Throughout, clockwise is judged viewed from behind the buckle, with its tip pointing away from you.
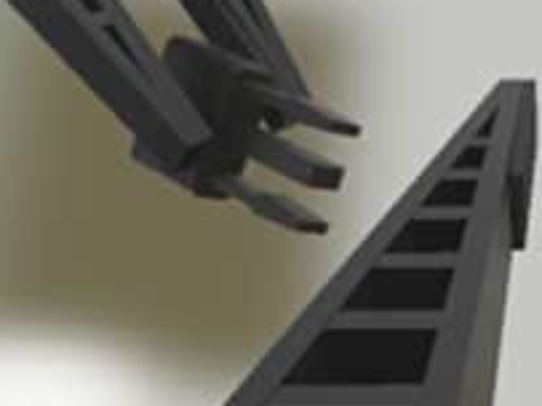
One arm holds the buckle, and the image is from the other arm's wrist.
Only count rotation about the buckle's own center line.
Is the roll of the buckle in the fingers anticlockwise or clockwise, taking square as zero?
anticlockwise
